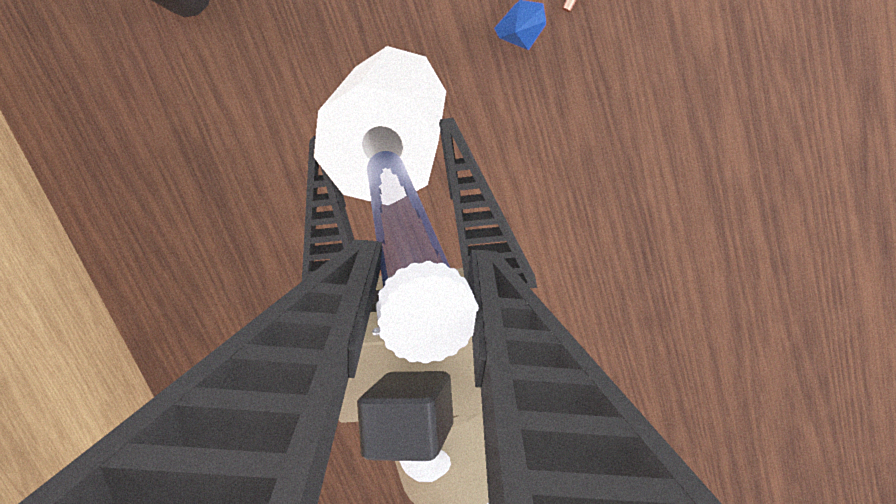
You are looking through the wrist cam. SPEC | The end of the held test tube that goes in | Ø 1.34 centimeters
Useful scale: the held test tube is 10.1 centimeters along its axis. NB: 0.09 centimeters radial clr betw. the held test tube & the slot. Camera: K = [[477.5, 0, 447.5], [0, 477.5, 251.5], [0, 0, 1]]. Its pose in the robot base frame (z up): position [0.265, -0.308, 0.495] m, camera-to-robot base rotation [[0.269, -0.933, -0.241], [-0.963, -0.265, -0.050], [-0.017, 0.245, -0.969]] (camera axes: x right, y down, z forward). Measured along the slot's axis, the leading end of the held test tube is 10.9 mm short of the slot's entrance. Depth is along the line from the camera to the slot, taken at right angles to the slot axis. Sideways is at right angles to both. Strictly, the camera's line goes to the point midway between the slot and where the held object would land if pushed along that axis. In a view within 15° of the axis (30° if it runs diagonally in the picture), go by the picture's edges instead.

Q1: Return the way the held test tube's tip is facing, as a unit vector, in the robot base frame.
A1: [0.11, 0.24, -0.96]
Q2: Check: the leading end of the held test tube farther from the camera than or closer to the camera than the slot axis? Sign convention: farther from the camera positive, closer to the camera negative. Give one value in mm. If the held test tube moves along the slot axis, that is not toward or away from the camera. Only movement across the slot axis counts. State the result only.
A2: 3
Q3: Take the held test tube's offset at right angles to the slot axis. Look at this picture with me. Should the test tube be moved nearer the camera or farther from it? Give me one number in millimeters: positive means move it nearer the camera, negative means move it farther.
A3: +3 mm
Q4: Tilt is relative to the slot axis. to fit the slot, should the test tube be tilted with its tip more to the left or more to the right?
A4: right
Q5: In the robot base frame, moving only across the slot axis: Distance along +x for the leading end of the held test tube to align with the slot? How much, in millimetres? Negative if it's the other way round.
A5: 3
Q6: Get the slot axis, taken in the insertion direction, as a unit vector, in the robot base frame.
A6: [0.33, 0.07, -0.94]
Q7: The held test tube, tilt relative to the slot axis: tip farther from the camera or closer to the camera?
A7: farther
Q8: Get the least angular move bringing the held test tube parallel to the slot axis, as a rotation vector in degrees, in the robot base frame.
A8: [-9, -13, -4]
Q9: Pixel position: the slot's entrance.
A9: (382, 146)
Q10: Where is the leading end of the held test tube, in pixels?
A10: (385, 169)
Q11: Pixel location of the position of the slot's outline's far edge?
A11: (375, 164)
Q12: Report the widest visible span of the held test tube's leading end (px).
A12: 34 px
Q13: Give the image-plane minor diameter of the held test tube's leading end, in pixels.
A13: 33 px
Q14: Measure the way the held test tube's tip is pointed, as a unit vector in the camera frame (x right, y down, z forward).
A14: [-0.19, -0.40, 0.90]
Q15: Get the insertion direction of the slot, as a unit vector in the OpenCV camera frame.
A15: [0.04, -0.56, 0.83]
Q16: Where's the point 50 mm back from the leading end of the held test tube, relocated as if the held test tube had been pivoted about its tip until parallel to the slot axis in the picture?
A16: (357, 246)
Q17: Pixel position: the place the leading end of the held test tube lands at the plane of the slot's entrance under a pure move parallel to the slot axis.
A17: (390, 157)
